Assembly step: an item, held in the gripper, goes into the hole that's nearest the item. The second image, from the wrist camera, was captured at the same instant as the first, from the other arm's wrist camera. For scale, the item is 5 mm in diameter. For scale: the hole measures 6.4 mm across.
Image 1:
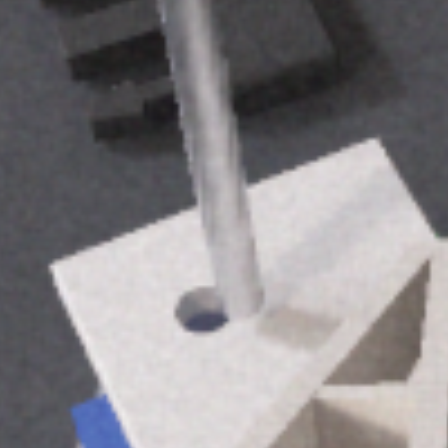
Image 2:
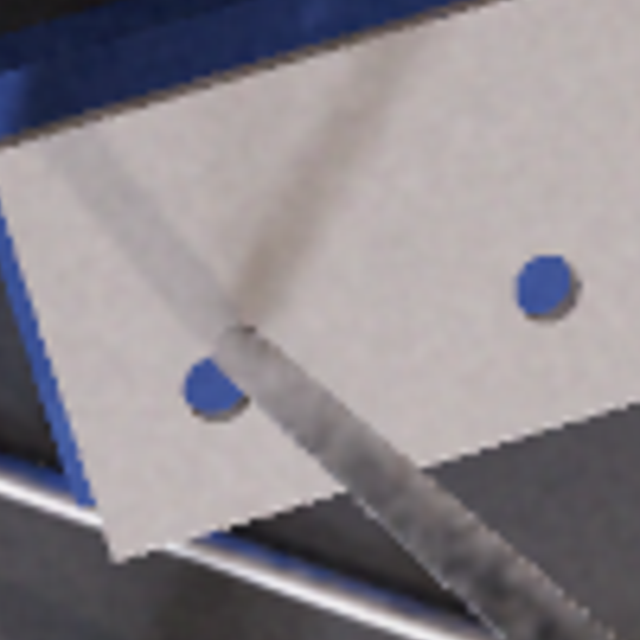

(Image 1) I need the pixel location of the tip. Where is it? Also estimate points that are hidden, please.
[241, 299]
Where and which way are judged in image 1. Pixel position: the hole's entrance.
[204, 309]
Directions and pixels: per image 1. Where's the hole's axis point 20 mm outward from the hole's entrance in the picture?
[180, 191]
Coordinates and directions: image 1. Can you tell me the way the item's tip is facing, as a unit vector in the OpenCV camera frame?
[-0.01, 0.50, 0.86]
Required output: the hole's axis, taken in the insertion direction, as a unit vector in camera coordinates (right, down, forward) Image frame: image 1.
[0.02, 0.59, 0.81]
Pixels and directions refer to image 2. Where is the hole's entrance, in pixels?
[217, 389]
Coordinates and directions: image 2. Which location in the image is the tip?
[239, 351]
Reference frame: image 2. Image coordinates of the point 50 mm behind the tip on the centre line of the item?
[385, 483]
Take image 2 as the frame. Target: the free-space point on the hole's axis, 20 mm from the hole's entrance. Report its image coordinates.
[243, 440]
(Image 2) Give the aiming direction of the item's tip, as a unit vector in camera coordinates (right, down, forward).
[-0.26, -0.35, 0.90]
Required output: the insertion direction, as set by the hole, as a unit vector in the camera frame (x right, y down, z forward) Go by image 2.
[-0.16, -0.36, 0.92]
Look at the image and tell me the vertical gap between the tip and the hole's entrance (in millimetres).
3 mm
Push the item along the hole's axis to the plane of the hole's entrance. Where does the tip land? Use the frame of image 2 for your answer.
[236, 344]
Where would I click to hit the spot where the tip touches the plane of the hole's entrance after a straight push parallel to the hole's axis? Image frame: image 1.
[244, 316]
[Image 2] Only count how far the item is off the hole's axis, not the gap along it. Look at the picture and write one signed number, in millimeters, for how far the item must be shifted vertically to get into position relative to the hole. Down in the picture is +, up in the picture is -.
+4 mm
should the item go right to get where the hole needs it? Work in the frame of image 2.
no
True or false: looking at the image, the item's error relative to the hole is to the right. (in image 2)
True
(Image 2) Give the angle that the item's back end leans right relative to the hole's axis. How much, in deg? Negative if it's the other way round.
6
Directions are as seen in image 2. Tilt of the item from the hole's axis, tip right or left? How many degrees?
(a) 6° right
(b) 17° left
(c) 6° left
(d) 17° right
c
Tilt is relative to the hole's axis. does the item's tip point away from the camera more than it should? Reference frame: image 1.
yes
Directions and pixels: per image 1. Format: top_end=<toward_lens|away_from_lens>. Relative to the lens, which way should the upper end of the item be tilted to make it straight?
top_end=away_from_lens
